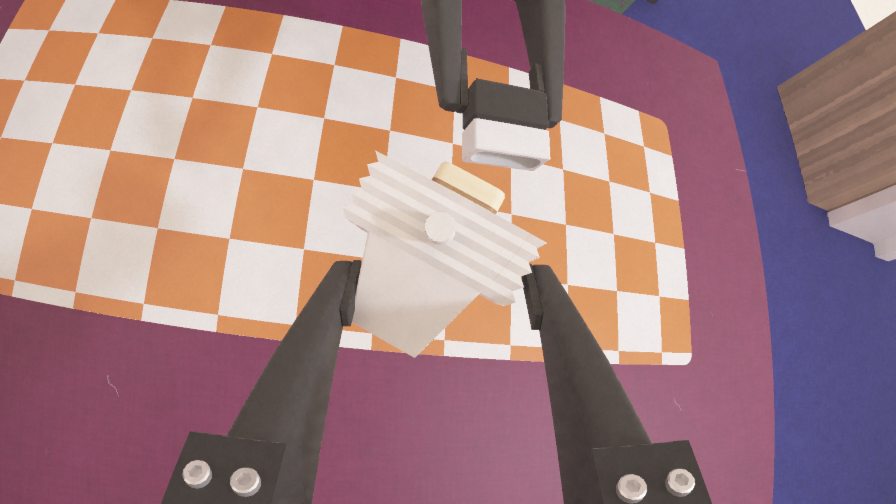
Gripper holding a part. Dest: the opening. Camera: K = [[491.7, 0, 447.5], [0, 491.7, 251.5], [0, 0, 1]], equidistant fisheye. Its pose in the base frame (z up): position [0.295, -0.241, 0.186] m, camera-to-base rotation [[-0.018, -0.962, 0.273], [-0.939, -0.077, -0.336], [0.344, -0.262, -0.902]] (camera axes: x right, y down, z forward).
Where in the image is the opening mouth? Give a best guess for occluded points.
(506, 160)

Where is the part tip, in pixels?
(473, 178)

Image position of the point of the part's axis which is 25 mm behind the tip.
(431, 256)

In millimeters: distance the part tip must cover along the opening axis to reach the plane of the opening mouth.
8.1 mm

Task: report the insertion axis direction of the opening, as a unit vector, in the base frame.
[0.99, 0.00, 0.10]

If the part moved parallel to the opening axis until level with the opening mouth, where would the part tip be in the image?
(473, 152)

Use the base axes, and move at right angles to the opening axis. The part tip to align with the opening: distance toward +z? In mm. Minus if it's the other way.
-1.8

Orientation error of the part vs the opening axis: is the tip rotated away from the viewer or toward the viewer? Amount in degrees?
3 degrees toward

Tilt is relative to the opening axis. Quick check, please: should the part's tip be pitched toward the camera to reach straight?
No

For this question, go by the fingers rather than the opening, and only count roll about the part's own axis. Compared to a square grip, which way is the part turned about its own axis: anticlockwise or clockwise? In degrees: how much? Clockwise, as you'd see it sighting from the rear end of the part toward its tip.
2 degrees anticlockwise

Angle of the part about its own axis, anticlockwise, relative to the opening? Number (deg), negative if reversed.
16

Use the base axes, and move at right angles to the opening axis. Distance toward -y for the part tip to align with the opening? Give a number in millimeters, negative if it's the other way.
11.3

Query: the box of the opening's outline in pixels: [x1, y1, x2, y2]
[470, 151, 540, 168]

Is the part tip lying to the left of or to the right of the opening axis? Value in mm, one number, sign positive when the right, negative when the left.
-9.5

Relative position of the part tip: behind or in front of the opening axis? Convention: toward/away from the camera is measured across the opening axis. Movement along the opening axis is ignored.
in front

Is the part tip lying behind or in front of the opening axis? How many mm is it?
6.4 mm in front

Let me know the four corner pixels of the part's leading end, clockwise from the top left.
(443, 159), (505, 192), (502, 197), (444, 166)

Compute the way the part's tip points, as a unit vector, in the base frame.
[0.85, -0.41, 0.33]

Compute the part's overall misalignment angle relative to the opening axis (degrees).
28
